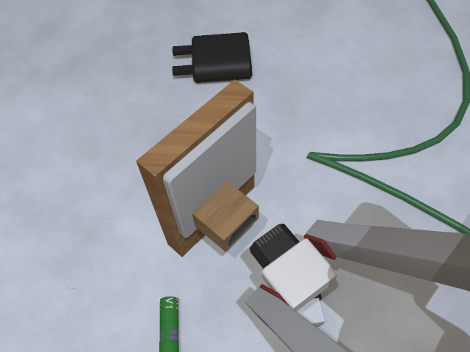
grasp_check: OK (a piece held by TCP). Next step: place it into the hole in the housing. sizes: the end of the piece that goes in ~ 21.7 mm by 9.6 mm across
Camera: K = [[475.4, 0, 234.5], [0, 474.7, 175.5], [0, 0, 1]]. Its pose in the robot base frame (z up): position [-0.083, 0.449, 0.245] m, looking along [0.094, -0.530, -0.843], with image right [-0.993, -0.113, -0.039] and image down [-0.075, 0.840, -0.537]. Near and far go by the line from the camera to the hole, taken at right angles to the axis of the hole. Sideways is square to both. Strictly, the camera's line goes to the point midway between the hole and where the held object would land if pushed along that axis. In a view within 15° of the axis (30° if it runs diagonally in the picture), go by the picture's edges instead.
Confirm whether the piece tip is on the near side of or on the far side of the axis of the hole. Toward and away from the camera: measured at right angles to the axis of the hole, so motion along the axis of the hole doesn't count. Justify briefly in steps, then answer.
Leading end at (266, 236), hole at (242, 228)
Gap along the axis ≈ 16.7 mm
Pushed straight in, it lands at (242, 216)
Its miss has a component of 7.6 px to the near side
Scale that way ≈ 0.61 px/mm
Offset = 7.6 / 0.61 = 12.5 mm
=> near side

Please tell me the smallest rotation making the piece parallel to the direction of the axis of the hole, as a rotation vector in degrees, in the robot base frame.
[1, 1, 12]

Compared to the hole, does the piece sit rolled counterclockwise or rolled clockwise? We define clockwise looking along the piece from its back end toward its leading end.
counterclockwise

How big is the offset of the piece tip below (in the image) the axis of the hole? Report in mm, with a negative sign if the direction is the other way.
-5.1

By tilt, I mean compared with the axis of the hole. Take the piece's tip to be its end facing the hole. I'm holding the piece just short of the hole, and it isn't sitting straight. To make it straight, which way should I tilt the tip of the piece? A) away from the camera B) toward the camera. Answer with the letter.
B

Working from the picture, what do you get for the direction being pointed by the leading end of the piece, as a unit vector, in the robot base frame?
[0.66, -0.75, 0.02]

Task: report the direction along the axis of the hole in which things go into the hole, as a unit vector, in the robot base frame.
[0.81, -0.59, 0.00]

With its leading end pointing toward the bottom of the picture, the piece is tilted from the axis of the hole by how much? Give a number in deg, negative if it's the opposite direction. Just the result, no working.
-12

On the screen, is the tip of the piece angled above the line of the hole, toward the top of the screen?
Yes

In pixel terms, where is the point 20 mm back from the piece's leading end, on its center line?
(291, 266)

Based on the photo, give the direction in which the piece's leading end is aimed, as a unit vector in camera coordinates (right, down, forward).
[-0.58, -0.69, 0.44]
